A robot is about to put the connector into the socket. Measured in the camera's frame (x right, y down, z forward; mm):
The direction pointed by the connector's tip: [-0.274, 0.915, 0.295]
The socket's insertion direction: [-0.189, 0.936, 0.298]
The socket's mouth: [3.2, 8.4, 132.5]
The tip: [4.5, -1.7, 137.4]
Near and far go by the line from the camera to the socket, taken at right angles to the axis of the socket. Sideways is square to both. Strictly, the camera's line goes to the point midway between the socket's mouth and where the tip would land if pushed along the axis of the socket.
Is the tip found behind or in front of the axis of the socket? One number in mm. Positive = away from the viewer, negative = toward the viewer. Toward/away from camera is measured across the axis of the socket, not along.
7.7
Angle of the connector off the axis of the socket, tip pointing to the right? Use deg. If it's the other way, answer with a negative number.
-5.0
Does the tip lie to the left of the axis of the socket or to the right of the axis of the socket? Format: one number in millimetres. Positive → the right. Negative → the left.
-1.0
